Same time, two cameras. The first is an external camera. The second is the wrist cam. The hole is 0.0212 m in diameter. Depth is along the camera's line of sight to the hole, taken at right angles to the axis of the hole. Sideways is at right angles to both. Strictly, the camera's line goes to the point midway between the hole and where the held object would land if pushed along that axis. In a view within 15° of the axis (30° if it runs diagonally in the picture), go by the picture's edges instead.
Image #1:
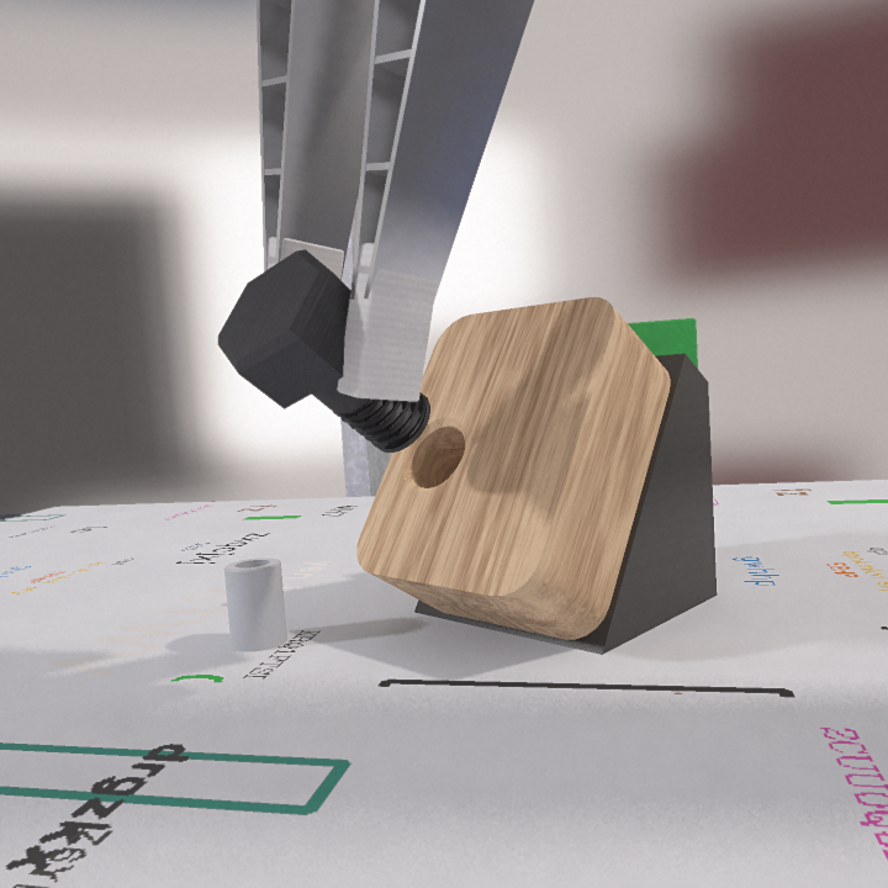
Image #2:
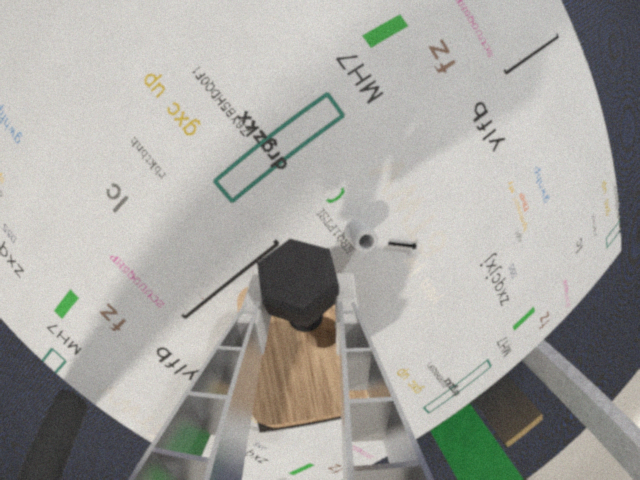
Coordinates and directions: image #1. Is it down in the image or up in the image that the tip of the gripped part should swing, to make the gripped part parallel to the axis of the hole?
Up

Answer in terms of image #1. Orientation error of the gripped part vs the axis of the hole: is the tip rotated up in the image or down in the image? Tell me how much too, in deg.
4° down

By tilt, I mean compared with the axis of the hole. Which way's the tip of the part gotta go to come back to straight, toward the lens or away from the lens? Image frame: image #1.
Toward

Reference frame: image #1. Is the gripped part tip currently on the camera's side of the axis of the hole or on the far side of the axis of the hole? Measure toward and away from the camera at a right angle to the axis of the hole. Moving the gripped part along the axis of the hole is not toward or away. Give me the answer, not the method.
Camera's side

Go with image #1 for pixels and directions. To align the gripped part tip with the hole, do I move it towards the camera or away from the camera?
Away
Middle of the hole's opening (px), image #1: [433, 453]
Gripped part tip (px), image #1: [402, 423]
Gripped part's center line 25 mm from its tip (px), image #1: [344, 372]
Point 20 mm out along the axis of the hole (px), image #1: [389, 421]
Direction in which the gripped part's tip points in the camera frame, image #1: [0.55, 0.50, 0.67]
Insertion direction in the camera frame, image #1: [0.62, 0.47, 0.63]
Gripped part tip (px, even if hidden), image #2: [305, 315]
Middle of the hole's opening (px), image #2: [323, 330]
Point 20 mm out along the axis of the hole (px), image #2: [324, 318]
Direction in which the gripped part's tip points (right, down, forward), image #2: [0.03, 0.54, 0.84]
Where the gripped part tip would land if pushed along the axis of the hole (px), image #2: [306, 330]
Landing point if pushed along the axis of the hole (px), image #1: [454, 461]

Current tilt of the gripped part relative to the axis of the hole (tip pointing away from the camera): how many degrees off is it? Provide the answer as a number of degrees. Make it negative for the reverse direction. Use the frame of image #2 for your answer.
3

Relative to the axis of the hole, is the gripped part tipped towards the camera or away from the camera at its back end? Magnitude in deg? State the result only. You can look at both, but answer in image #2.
3° towards

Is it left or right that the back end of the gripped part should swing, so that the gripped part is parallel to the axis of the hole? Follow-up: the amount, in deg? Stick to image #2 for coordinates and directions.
3° right

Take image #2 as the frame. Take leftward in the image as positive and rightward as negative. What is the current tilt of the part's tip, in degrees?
-3°
